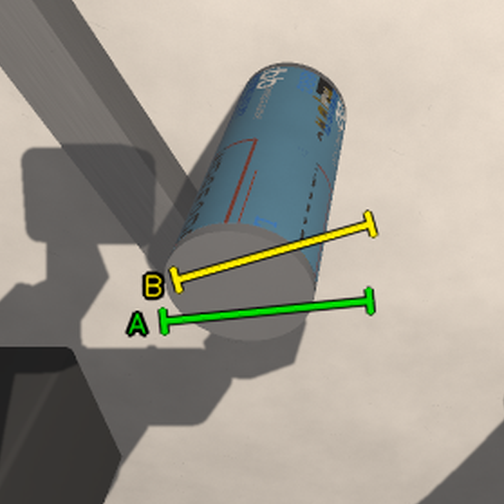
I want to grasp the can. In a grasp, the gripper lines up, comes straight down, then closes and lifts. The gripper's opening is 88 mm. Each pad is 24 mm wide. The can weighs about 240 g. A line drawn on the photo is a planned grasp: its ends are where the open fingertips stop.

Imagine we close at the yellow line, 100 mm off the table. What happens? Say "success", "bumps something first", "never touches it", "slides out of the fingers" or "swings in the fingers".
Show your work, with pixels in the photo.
Open fingertips: (176, 280) and (370, 224)
Way in: clear.
The fingers overlap it by 34 mm from their tips.
Width at the pads: 52 mm
Once gripped, the pads press on it head-on.
Weight: about 240 g
Center of mass: (271, 185), 12 mm horizontally from the middle of where it's gripped
The pads can hold that.
Answer: success
